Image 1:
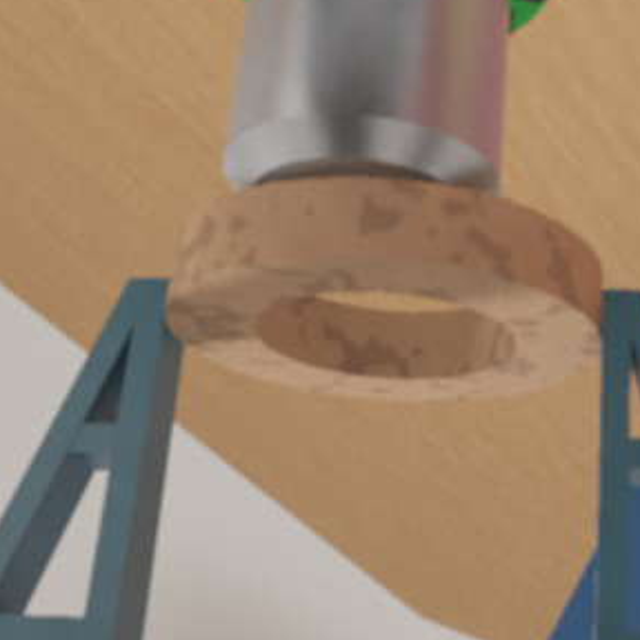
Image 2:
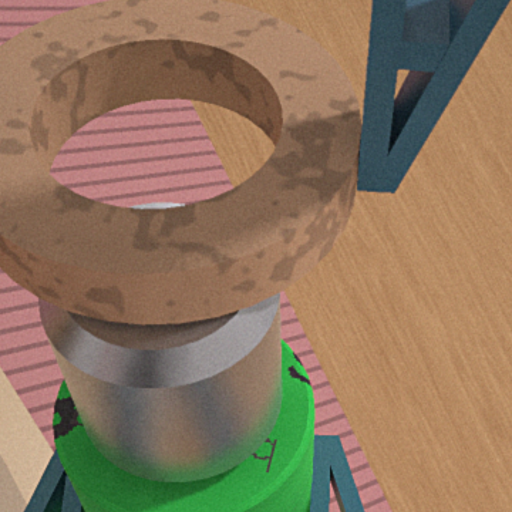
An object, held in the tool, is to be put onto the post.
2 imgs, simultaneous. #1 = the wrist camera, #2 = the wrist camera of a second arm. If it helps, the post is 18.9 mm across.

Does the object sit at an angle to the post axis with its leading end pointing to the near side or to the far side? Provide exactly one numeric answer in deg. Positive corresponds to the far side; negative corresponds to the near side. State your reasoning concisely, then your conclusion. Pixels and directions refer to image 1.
Leading end at (393, 266)
10 mm back along its center line: (382, 394)
If it were straight, that would be at (382, 394)
The difference has a component of 0.0 px to the near side
At about 3.93 px/mm, that's 0.0 / 3.93 = 0.0 mm
Its rear end leans asin(0.0 / 10) = 0° that way
Answer: 0
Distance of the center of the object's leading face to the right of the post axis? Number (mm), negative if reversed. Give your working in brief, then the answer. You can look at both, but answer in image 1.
Leading end at (393, 266), post at (361, 207)
Gap along the axis ≈ 0.2 mm
Pushed straight on, it lands at (393, 265)
Its miss has a component of 37.3 px right
Scale that way ≈ 14.1 px/mm
Offset = 37.3 / 14.1 = 2.6 mm
Answer: 2.6
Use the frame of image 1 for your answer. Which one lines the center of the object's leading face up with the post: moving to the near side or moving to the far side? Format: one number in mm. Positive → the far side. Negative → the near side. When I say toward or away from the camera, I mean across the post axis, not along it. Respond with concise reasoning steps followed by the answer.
Image 1: leading end at (393, 266), post at (361, 207)
Image 2: leading end at (167, 176), post at (157, 272)
Let g be the gap along the axis, d the offset away from image 1's camera, and s the offset to the right in image 1
s ≈ 2.6 mm
In image 1 it looks 4.2 mm out along the axis: 0.91 g + 0.41 d - 0.01 s = 4.2
In image 2 it looks 2.4 mm across the axis (right is positive): 0.47 d - 0.88 s = 2.4
Solving: g = 0.1 mm, d = 10.0 mm
Answer: -10.0
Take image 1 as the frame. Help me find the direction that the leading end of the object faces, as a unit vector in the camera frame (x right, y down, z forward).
[0.03, -0.92, 0.38]
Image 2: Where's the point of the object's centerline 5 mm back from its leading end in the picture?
(158, 126)
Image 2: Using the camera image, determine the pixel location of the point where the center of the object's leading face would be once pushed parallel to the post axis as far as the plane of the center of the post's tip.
(167, 177)
